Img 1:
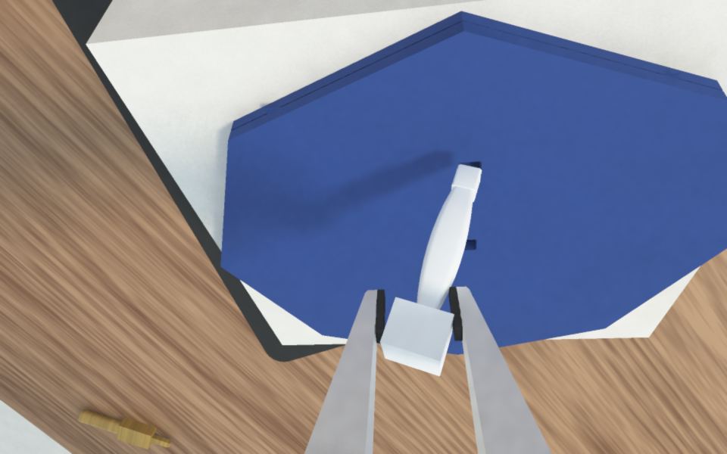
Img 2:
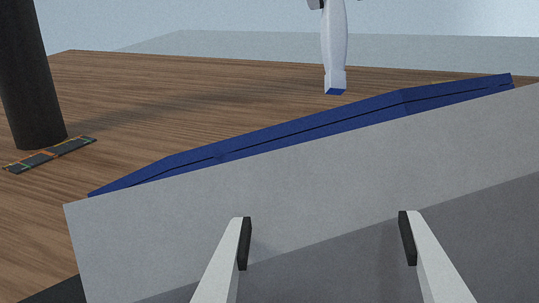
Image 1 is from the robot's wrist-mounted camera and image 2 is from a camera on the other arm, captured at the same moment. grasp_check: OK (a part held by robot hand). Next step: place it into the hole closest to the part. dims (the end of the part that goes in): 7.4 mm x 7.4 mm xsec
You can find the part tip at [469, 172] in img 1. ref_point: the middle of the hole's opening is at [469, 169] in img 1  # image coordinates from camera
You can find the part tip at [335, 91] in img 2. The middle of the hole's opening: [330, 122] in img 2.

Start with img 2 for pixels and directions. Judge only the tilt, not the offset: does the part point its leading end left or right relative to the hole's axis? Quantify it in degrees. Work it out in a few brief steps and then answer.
Leading end at [335, 91]
30 mm back along its center line: [333, 27]
If it were straight, that would be at [315, 24]
The difference has a component of 16.9 px right
At about 2.36 px/mm, that's 16.9 / 2.36 = 7.2 mm
Its back end leans asin(7.2 / 30) = 14° that way, so its leading end points left
Final answer: 14° left
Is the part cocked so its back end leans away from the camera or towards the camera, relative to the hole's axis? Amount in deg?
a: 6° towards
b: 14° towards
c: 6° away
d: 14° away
d
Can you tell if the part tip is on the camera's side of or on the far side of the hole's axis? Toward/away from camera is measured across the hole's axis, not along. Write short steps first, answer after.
Img 2: leading end at [335, 91], hole at [330, 122]
Img 1: leading end at [469, 172], hole at [469, 169]
Let g be the gap along the axis, d the offset away from img 2's camera, and s the offset to the right in img 2
s ≈ 5.8 mm
In img 2 it looks 11.7 mm out along the axis: 1.0 g - 0.09 d = 11.7
In img 1 it looks 0.9 mm out along the axis: 0.74 g + 0.57 d - 0.35 s = 0.9
Solving: g = 10.9 mm, d = -9.0 mm
Final answer: camera's side
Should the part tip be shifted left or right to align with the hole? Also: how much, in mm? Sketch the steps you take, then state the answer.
Leading end at [335, 91], hole at [330, 122]
Gap along the axis ≈ 10.9 mm
Pushed straight in, it lands at [342, 116]
Its miss has a component of 13.6 px right
Scale that way ≈ 2.36 px/mm
Offset = 13.6 / 2.36 = 5.8 mm
Final answer: 5.8 mm left
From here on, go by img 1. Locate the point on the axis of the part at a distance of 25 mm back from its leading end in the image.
[448, 239]
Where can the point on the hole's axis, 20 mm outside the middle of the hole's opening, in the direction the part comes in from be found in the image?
[475, 215]
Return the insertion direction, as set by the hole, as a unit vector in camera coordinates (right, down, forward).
[0.04, -0.80, 0.59]
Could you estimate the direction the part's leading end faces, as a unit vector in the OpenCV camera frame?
[0.34, -0.84, 0.42]
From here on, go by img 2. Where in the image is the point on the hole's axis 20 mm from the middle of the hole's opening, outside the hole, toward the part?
[317, 78]
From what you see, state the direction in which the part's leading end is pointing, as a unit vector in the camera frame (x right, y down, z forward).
[-0.01, 0.96, -0.27]
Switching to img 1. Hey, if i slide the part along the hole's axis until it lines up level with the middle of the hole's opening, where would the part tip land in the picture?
[466, 148]
